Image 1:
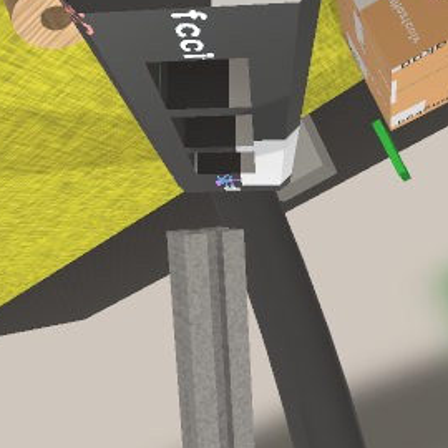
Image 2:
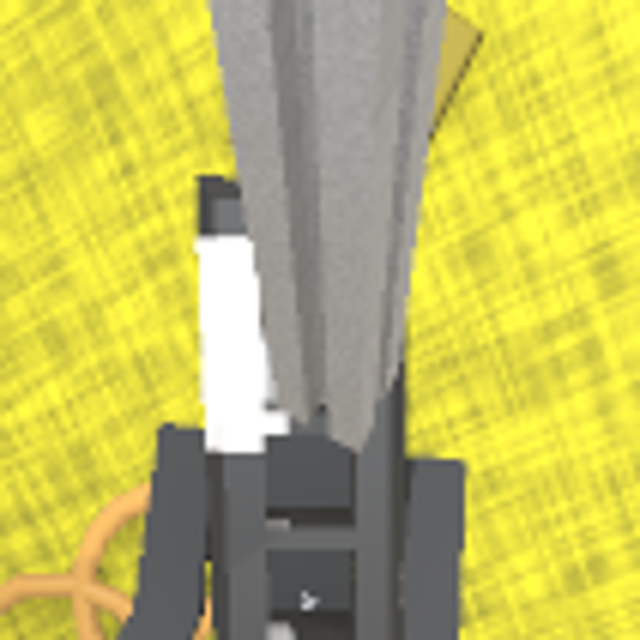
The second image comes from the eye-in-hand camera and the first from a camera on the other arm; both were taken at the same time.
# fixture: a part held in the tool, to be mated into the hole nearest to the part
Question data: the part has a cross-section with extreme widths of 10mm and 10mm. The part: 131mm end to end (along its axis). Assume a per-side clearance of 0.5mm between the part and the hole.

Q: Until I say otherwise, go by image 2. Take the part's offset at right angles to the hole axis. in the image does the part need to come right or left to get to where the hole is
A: left
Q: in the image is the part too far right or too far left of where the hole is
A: too far right
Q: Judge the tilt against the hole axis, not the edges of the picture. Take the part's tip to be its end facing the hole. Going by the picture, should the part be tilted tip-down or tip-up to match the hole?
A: tip-up
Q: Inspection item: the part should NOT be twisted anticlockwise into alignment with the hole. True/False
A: False
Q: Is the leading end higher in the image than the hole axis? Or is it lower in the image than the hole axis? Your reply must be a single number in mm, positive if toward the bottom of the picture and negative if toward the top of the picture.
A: 2.1
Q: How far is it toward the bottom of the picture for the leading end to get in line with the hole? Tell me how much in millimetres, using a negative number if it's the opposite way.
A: -2.1
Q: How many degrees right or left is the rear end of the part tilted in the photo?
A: 2° left.
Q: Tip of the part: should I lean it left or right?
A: Left.
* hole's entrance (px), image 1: [223, 163]
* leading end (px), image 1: [203, 230]
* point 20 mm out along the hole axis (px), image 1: [223, 278]
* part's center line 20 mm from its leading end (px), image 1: [210, 346]
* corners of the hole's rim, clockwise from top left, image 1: [187, 153], [254, 151], [255, 173], [197, 174]
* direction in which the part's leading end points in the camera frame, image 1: [-0.05, -0.99, -0.14]
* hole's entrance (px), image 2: [308, 363]
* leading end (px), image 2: [338, 390]
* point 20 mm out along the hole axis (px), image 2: [312, 374]
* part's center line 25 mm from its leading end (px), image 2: [337, 327]
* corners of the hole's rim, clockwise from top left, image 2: [260, 311], [355, 312], [355, 413], [263, 413]
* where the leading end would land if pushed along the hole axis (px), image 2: [335, 382]
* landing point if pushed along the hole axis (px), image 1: [204, 160]
